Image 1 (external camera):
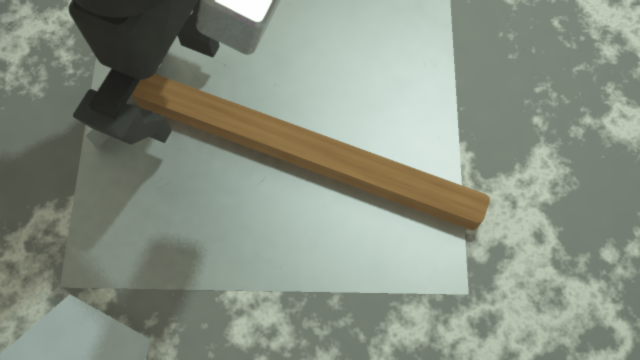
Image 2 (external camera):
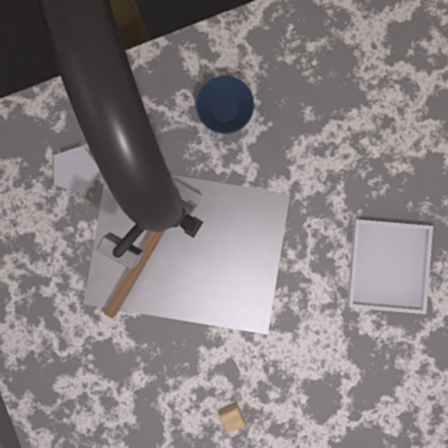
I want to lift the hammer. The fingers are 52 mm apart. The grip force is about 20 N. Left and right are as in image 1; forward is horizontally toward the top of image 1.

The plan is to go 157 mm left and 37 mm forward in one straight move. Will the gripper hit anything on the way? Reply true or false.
true
